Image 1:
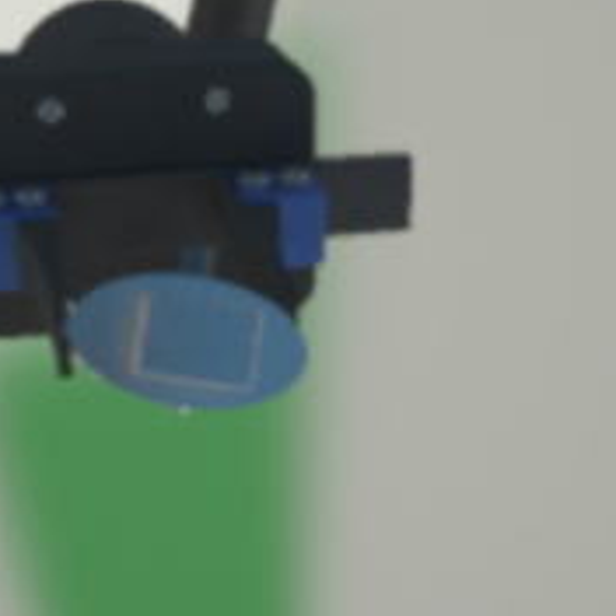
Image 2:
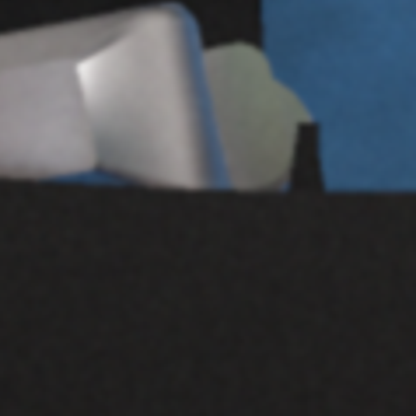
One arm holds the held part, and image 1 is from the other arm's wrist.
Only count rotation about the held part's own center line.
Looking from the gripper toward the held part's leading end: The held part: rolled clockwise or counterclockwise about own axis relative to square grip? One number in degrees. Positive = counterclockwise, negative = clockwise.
14
